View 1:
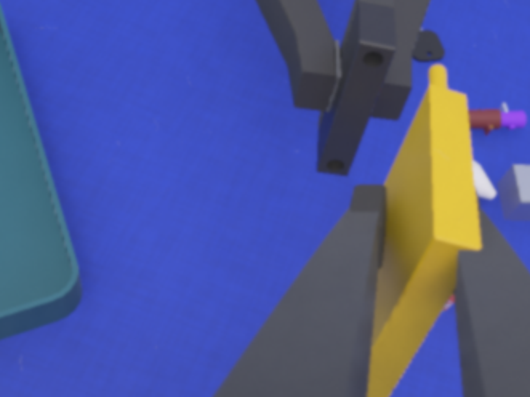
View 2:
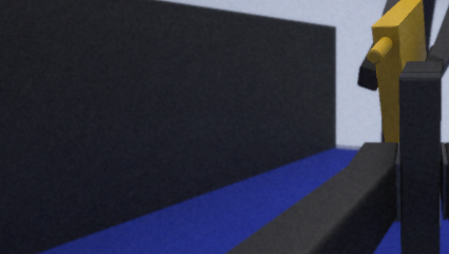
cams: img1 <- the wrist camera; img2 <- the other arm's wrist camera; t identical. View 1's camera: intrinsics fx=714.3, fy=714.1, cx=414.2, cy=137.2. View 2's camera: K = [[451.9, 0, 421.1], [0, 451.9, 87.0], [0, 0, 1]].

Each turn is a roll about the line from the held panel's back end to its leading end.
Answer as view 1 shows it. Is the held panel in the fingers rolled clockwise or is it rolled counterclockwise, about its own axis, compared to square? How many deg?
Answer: 20° clockwise
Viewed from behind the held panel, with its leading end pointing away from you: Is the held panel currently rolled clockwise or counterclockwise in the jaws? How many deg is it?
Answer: 20° clockwise
